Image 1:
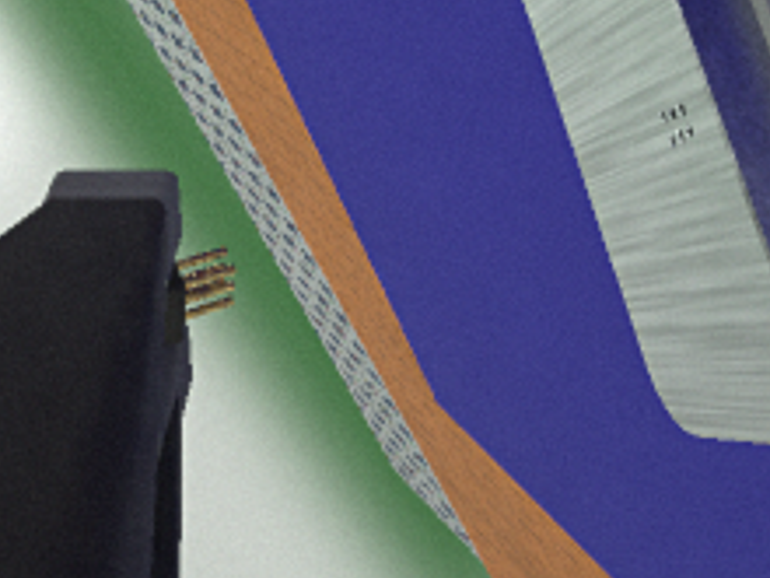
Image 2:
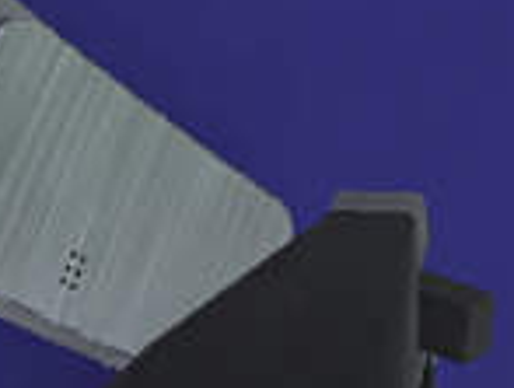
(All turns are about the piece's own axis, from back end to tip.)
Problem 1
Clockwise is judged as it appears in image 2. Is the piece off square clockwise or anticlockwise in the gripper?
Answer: Clockwise
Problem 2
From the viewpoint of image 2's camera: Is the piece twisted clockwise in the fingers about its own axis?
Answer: Yes
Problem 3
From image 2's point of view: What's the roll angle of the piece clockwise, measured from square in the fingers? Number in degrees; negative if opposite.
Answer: +16
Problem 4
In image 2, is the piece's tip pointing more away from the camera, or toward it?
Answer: Away
